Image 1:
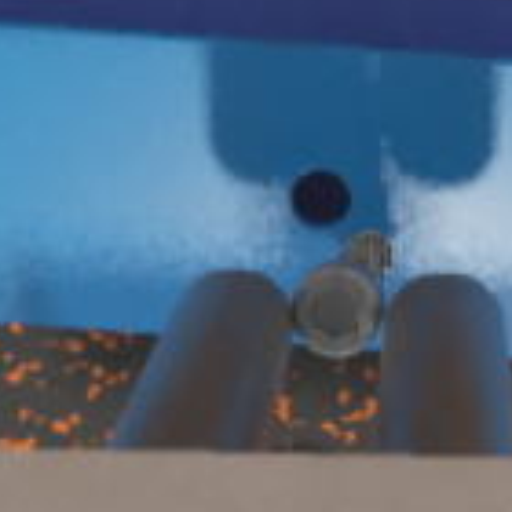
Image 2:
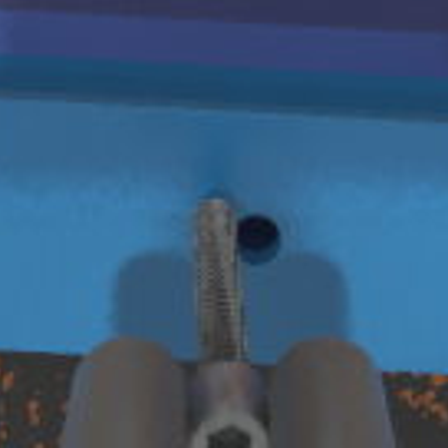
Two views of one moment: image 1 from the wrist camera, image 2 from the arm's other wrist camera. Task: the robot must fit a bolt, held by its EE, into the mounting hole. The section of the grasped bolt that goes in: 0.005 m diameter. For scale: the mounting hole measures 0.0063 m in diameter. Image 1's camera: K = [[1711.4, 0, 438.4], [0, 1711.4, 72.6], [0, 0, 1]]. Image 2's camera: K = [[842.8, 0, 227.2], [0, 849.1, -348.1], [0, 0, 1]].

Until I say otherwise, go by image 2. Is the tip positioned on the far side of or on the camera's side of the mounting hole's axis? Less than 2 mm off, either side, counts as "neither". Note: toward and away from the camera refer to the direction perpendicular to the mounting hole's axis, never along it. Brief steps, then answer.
Image 2: tip at (213, 216), mounting hole at (255, 239)
Image 1: tip at (369, 253), mounting hole at (320, 200)
Let g be the gap along the axis, d the offset away from image 2's camera, and s the offset to the right in image 2
s ≈ -5.2 mm
In image 2 it looks -2.5 mm out along the axis: 0.57 g + 0.82 d + 0.03 s = -2.5
In image 1 it looks 3.9 mm out along the axis: 0.25 g - 0.93 d + 0.25 s = 3.9
Solving: g = 2.8 mm, d = -4.8 mm
Answer: Camera's side

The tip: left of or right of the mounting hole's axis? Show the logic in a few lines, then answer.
Tip at (213, 216), mounting hole at (255, 239)
Gap along the axis ≈ 2.8 mm
Pushed straight in, it lands at (213, 201)
Its miss has a component of 41.5 px left
Scale that way ≈ 8.01 px/mm
Offset = 41.5 / 8.01 = 5.2 mm
Answer: Left

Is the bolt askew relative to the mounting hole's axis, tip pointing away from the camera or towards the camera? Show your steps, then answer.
Tip at (213, 216)
20 mm back along its center line: (224, 371)
If it were straight, that would be at (210, 353)
The difference has a component of 18.9 px away from the camera
At about 10.3 px/mm, that's 18.9 / 10.3 = 1.8 mm
Its tail end leans asin(1.8 / 20) = 5° that way, so its tip points towards the camera
Answer: Towards
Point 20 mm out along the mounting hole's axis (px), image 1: (305, 254)
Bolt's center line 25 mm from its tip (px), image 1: (338, 307)
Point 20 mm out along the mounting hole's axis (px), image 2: (262, 377)
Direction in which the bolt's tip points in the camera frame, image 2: [-0.07, -0.09, 0.99]
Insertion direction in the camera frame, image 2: [0.00, 0.00, 1.00]
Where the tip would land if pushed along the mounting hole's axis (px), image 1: (370, 246)
